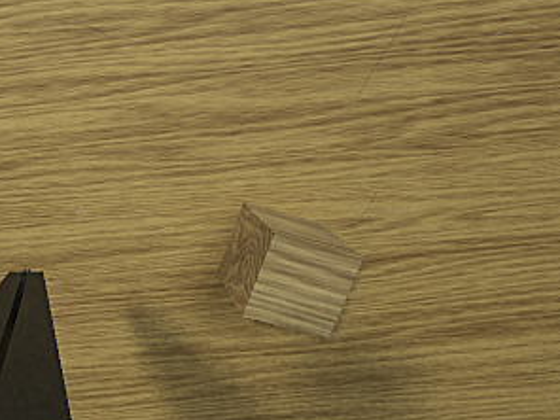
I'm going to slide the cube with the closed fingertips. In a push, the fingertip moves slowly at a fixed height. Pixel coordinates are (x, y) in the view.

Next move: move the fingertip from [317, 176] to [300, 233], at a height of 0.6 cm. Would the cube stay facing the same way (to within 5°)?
No
